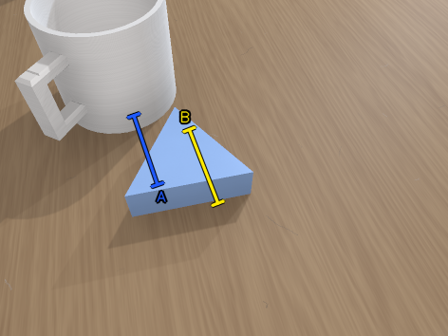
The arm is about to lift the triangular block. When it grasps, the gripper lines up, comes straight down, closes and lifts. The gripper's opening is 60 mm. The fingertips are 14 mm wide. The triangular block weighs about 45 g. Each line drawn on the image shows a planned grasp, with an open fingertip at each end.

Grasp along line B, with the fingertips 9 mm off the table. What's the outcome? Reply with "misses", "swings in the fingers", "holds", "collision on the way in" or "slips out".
collision on the way in
